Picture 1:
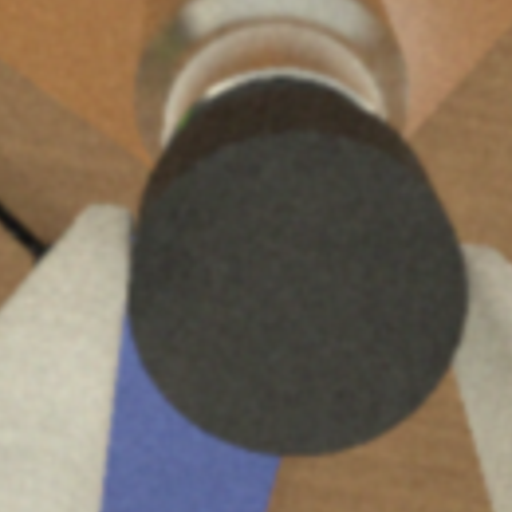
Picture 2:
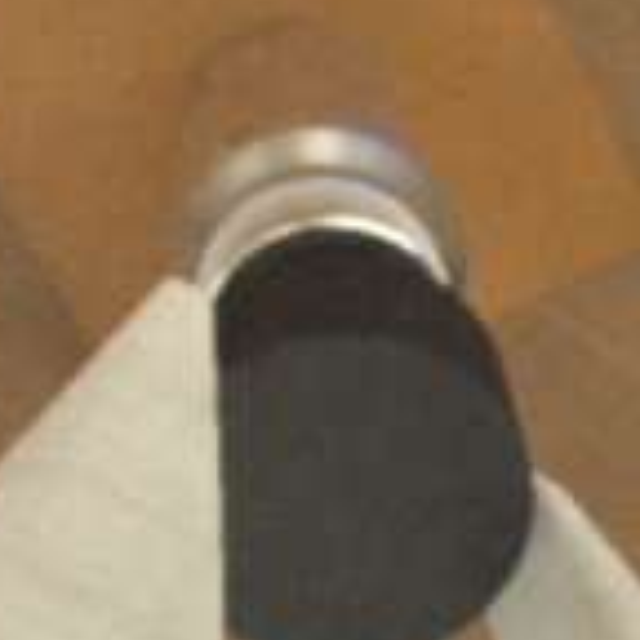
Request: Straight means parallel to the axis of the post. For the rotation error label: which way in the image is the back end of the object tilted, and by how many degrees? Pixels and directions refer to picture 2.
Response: Left, 4°
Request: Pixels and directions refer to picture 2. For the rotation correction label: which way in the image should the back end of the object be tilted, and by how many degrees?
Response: Right, 4°
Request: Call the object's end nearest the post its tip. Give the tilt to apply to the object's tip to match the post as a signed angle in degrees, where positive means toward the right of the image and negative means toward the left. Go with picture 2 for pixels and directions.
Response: -4°
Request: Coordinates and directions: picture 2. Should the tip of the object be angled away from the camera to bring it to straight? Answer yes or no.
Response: yes
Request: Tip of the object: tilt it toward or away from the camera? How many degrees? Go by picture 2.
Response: Away, 6°
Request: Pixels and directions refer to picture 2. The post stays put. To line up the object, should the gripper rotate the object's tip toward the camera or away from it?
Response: Rotate the tip 6° away from the camera.
